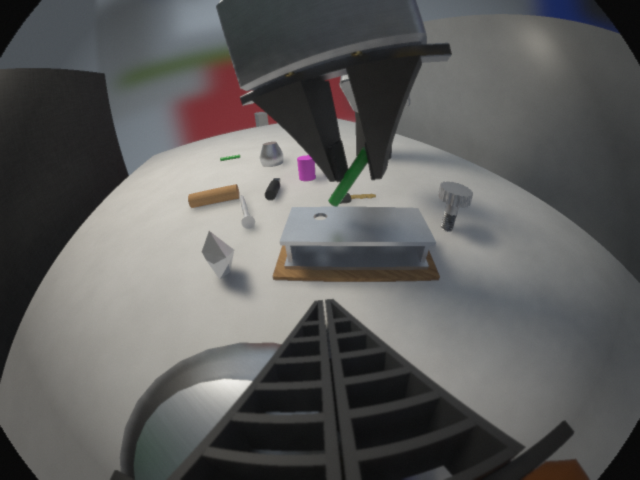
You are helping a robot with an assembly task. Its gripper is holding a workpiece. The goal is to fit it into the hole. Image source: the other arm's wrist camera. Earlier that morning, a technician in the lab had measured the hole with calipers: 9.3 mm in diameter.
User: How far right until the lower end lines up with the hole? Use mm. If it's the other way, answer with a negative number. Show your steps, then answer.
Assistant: Lower end at (333, 202), hole at (320, 216)
Gap along the axis ≈ 12.7 mm
Pushed straight in, it lands at (333, 220)
Its miss has a component of 13.2 px right
Scale that way ≈ 1.51 px/mm
Offset = 13.2 / 1.51 = 8.7 mm
Answer: -8.7

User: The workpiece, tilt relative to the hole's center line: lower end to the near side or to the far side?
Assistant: far side

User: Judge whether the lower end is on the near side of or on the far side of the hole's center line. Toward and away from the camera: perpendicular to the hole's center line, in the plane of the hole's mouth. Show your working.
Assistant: Lower end at (333, 202), hole at (320, 216)
Gap along the axis ≈ 12.7 mm
Pushed straight in, it lands at (333, 220)
Its miss has a component of 4.1 px to the near side
Scale that way ≈ 0.79 px/mm
Offset = 4.1 / 0.79 = 5.2 mm
Answer: near side

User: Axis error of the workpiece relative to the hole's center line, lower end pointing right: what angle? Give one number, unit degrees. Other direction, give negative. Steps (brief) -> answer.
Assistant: Lower end at (333, 202)
30 mm back along its center line: (358, 164)
If it were straight, that would be at (331, 156)
The difference has a component of 25.9 px right
At about 1.78 px/mm, that's 25.9 / 1.78 = 14.6 mm
Its top leans asin(14.6 / 30) = 29° that way, so its lower end points left
Answer: -29

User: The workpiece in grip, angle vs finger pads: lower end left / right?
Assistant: left

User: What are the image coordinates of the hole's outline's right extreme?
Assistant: (327, 216)

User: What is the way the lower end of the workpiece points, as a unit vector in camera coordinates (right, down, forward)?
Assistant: [-0.43, 0.61, 0.66]

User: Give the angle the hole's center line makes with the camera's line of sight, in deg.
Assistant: 59°

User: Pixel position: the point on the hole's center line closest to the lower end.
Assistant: (319, 199)
